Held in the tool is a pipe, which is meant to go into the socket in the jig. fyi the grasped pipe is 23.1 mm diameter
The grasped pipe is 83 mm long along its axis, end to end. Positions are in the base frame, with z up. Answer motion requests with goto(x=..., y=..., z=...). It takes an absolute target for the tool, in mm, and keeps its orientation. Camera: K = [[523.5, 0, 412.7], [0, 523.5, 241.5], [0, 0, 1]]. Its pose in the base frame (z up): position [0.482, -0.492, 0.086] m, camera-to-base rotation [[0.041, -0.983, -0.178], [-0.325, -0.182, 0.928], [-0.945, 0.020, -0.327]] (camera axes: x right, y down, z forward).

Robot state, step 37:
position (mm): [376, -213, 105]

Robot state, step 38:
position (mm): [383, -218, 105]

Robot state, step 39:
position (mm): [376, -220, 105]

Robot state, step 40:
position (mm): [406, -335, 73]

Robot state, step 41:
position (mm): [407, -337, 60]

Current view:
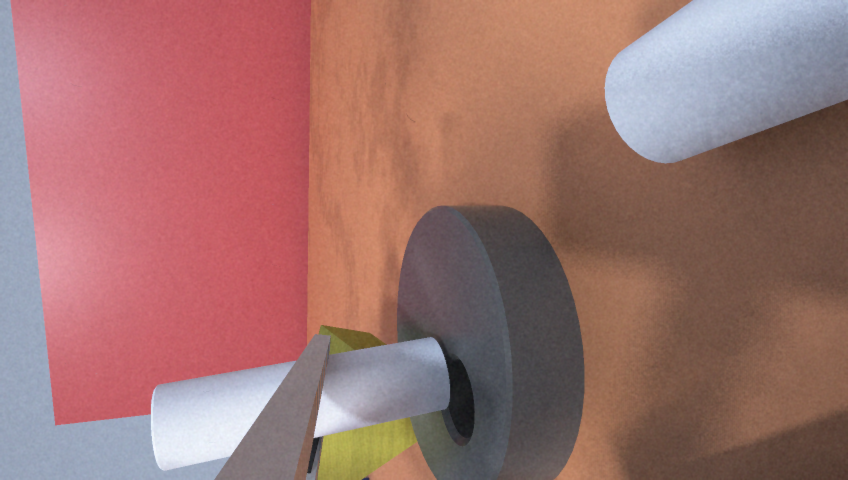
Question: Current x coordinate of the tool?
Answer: 407 mm
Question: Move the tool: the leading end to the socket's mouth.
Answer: goto(x=403, y=-349, z=58)
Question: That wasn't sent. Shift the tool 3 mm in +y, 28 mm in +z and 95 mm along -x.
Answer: goto(x=312, y=-334, z=88)
